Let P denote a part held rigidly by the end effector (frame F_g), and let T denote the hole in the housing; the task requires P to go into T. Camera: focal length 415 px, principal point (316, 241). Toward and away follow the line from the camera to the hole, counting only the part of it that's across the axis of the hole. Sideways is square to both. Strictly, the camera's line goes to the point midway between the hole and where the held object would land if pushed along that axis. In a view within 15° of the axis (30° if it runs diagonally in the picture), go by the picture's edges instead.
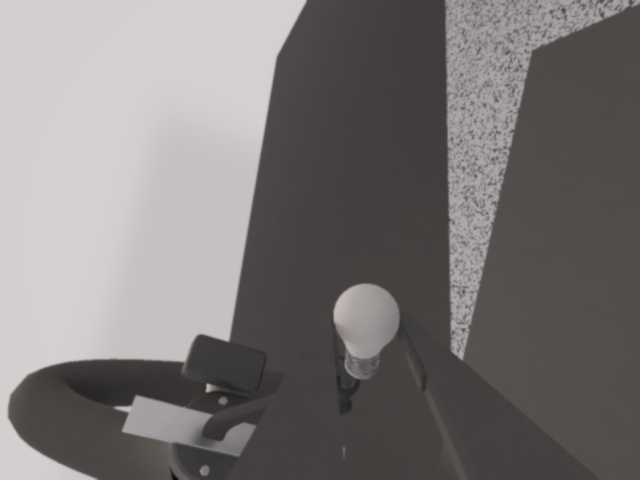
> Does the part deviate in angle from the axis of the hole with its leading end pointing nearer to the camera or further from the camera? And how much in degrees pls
16° further
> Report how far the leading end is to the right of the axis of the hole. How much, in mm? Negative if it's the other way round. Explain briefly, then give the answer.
Leading end at (361, 365), hole at (339, 372)
Gap along the axis ≈ 8.1 mm
Pushed straight in, it lands at (350, 378)
Its miss has a component of 12.0 px to the right
Scale that way ≈ 2.82 px/mm
Offset = 12.0 / 2.82 = 4.3 mm
Answer: 4.3
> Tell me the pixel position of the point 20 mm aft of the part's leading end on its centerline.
(365, 327)
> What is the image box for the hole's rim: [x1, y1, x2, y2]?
[324, 357, 355, 388]
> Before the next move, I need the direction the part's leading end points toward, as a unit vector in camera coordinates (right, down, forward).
[0.00, 0.80, 0.60]
